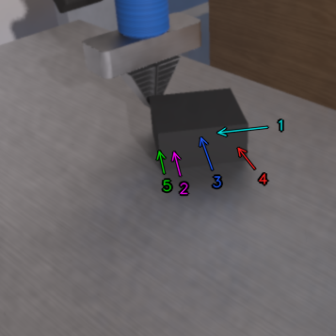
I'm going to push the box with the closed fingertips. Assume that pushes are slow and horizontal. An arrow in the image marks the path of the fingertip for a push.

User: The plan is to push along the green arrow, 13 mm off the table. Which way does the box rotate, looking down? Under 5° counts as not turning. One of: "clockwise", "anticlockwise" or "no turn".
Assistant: clockwise
